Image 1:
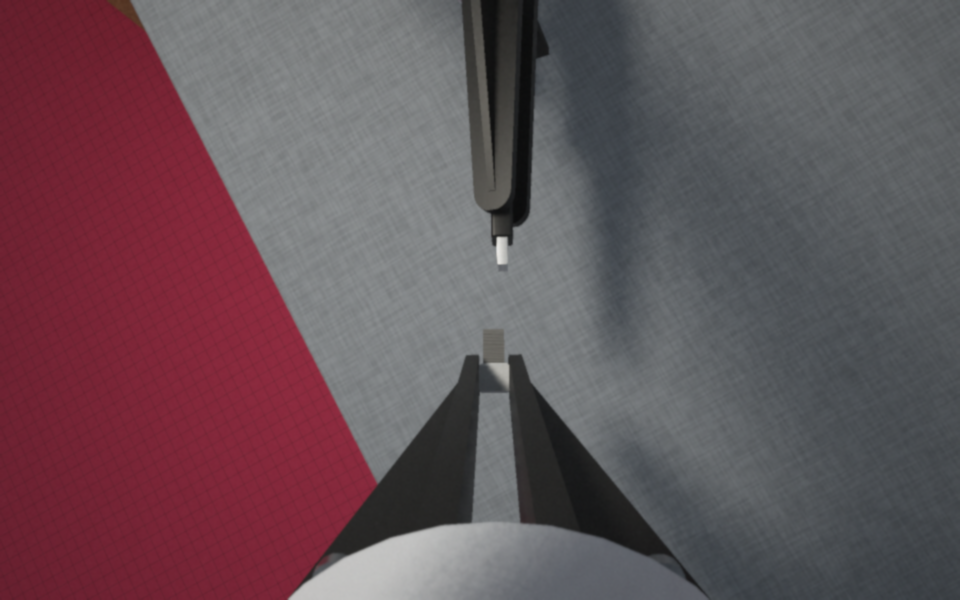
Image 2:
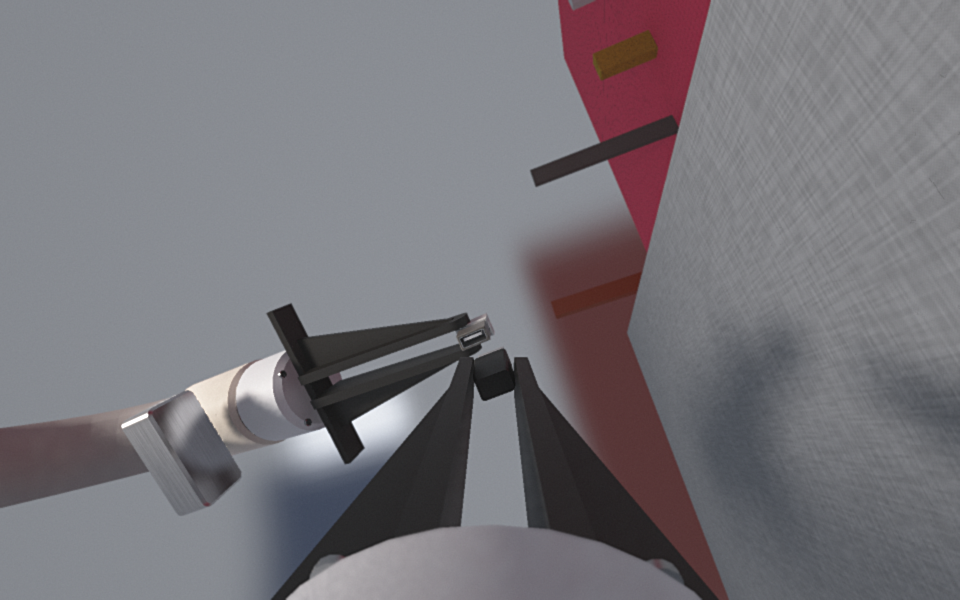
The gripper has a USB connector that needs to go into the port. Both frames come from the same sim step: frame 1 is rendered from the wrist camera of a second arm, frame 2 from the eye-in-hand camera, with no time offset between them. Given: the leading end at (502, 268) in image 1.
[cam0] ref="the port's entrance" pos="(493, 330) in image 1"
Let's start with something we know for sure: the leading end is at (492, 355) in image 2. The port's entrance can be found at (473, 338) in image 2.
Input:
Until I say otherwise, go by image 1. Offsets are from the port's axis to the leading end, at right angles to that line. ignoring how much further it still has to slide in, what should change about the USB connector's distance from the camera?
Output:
make it closer

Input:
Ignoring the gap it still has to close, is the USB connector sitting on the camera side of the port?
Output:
No

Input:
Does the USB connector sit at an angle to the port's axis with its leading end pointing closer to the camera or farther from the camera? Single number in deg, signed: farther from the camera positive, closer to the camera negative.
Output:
-2

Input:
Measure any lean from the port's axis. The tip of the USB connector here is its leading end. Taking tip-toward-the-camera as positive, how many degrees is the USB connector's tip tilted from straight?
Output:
2 degrees
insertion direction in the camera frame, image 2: [0.03, -0.17, 0.99]
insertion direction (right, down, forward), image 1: [0.01, 0.99, -0.15]
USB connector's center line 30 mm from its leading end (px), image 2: (494, 377)
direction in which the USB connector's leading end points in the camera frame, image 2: [0.00, -0.15, 0.99]

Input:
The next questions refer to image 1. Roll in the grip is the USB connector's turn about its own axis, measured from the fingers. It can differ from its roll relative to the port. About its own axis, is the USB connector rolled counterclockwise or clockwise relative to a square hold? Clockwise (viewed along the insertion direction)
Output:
counterclockwise
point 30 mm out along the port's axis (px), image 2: (469, 355)
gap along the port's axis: 0.028 m
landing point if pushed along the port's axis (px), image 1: (504, 332)
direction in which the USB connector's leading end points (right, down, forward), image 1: [0.01, 0.98, -0.18]

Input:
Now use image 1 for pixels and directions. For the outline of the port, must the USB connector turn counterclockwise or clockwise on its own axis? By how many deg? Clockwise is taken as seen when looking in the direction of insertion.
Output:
counterclockwise, 2°
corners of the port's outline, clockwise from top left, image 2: (459, 338), (482, 329), (486, 338), (463, 347)
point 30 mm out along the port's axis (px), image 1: (492, 257)
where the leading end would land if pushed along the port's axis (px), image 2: (492, 339)

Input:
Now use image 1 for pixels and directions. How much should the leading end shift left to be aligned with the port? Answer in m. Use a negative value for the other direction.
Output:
0.004

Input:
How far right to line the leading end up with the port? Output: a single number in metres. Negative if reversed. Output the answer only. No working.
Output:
-0.004
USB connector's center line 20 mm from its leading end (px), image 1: (502, 223)

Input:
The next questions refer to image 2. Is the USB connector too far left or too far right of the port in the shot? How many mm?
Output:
Right, 10 mm
